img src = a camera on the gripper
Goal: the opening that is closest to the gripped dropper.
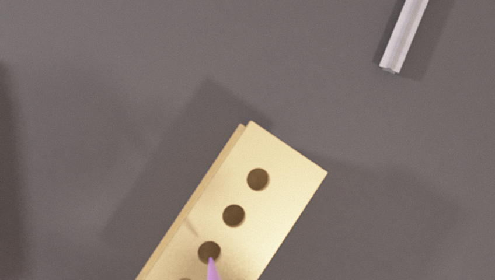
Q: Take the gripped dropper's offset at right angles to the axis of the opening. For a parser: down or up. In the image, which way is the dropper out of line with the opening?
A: up

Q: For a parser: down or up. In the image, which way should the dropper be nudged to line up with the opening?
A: down

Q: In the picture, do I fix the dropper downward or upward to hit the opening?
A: Fix it downward in the picture.
